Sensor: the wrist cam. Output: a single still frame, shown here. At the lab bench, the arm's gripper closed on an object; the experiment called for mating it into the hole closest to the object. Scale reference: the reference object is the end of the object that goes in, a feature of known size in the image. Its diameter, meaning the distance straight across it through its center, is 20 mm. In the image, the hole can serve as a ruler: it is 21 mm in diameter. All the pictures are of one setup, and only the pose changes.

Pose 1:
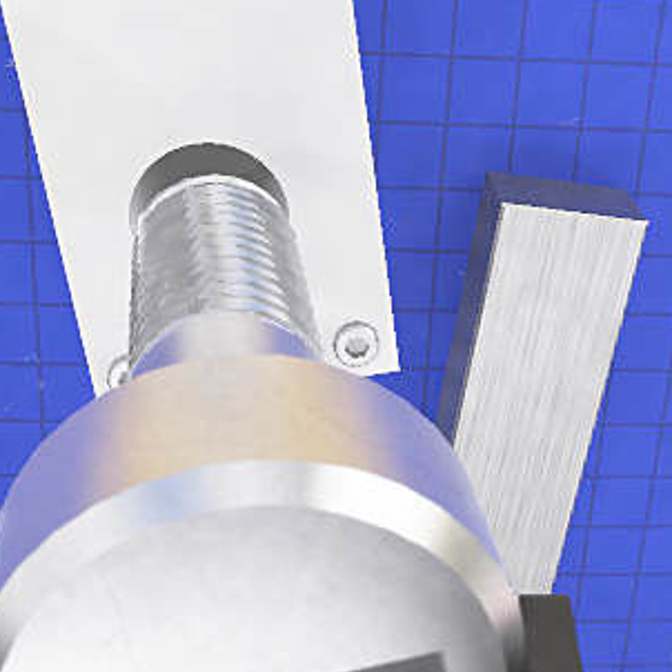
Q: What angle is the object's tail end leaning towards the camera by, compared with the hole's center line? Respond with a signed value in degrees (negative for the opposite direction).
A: 0
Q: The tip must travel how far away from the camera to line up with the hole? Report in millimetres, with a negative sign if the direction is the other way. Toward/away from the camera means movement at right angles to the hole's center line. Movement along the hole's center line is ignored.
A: 2
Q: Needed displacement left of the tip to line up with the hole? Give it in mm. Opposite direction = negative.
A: 1
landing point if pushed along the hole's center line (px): (217, 202)

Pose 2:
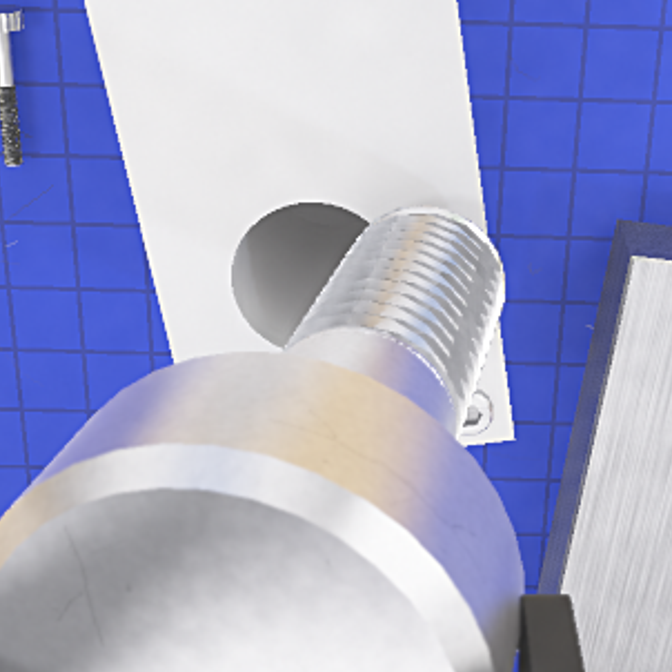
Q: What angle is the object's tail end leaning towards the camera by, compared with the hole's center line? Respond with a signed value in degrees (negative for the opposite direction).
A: 2
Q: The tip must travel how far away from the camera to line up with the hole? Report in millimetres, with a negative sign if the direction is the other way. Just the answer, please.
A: 3
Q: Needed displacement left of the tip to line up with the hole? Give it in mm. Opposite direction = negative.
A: 14
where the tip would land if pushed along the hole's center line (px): (427, 264)

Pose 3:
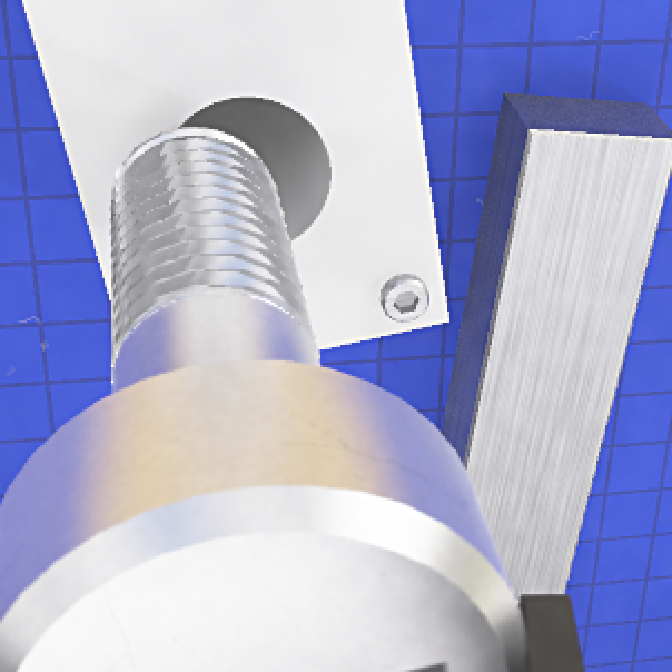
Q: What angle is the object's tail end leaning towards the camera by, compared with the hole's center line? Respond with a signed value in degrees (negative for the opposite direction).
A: 0
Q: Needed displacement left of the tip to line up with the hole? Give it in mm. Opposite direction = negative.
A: -7
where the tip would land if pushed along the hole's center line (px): (191, 182)

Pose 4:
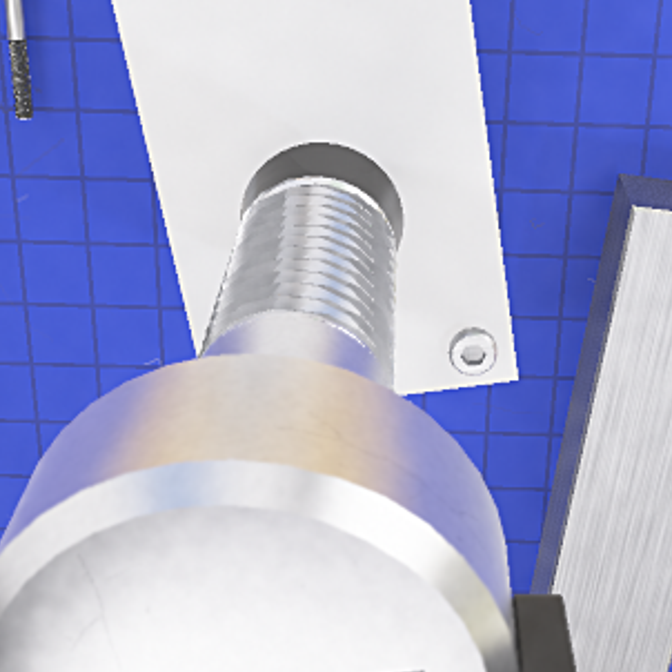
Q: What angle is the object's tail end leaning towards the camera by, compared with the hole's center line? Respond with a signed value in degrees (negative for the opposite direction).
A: 0
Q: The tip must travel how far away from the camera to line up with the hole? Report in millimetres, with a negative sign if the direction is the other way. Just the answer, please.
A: 0
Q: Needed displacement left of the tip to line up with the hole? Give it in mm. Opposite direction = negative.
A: 0
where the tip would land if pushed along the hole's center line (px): (322, 221)

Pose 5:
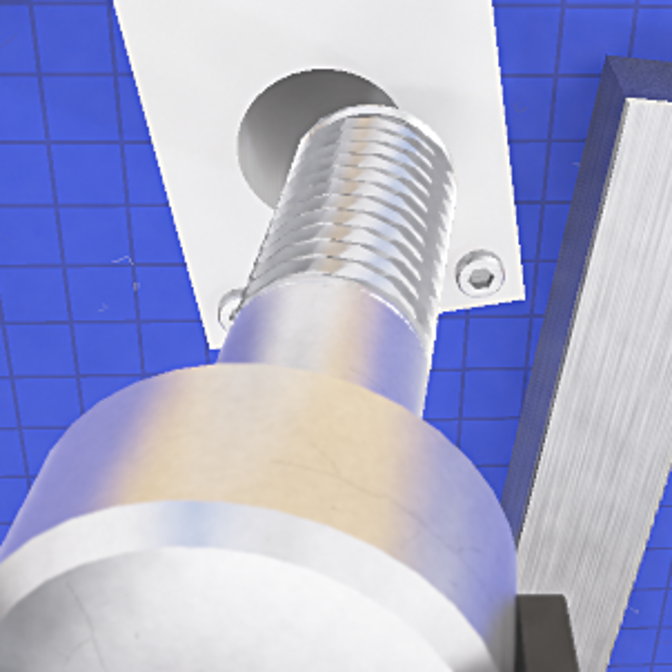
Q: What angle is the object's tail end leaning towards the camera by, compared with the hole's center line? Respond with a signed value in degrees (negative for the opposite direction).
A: 2
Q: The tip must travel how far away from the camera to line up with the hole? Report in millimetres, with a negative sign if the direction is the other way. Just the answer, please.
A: -1
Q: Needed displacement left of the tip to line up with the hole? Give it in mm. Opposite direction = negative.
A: 6
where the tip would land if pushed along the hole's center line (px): (372, 151)

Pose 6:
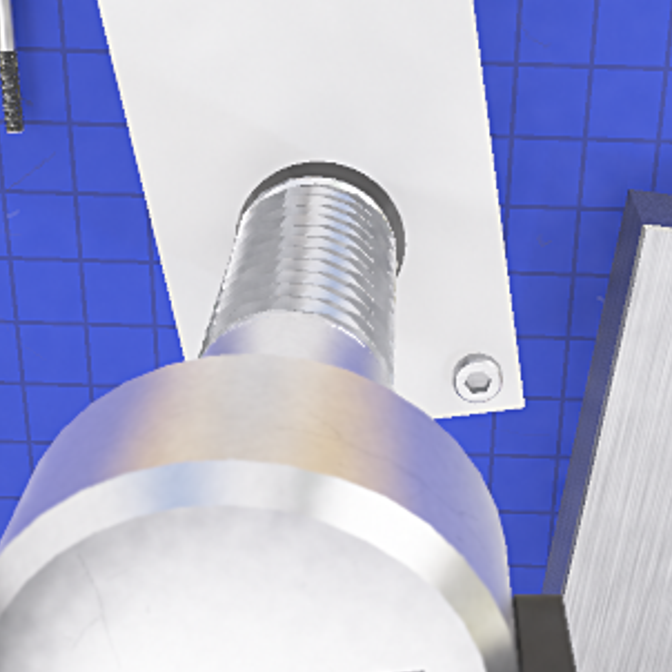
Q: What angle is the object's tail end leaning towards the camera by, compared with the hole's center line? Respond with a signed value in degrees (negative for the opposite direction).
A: 0
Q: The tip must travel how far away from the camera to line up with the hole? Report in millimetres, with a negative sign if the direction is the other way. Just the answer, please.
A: 0
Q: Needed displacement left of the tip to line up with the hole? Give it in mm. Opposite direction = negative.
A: 0
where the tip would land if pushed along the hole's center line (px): (318, 243)

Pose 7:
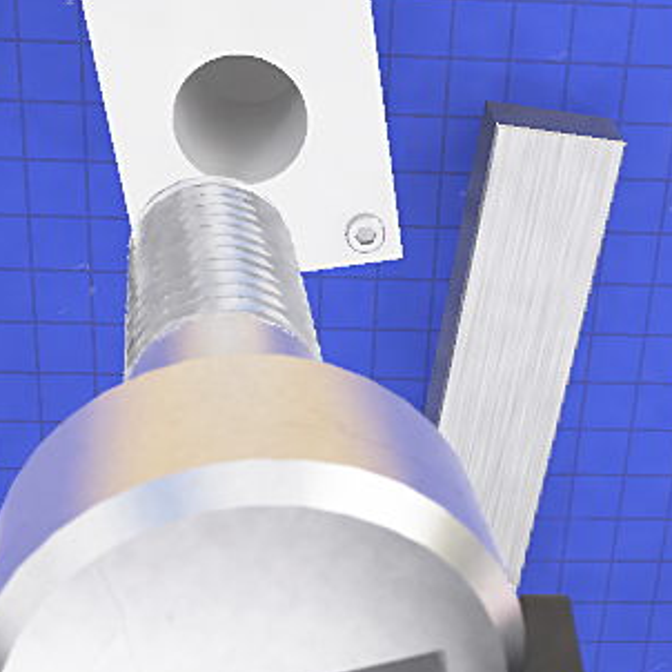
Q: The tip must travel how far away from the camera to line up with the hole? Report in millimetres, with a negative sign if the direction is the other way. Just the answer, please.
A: -1
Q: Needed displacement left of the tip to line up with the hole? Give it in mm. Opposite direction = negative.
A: -2
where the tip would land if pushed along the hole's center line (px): (227, 123)

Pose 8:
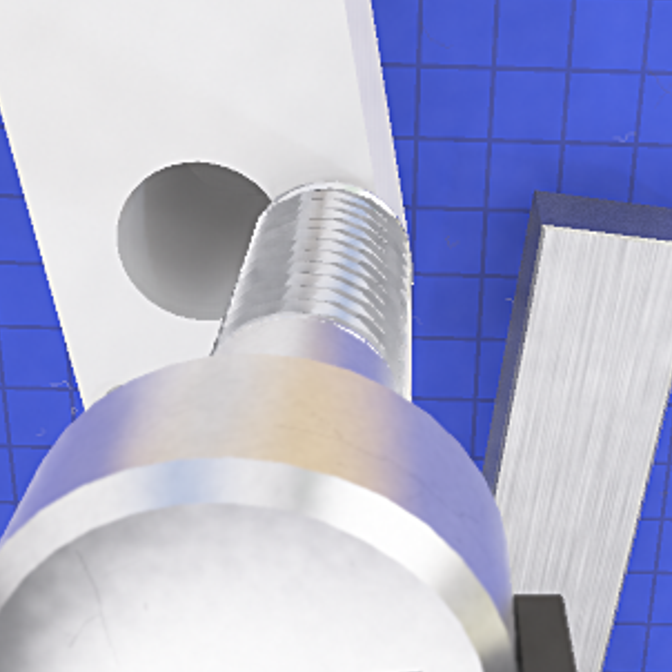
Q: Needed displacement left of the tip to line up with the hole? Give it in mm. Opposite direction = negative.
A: 16
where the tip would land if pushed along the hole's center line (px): (332, 247)
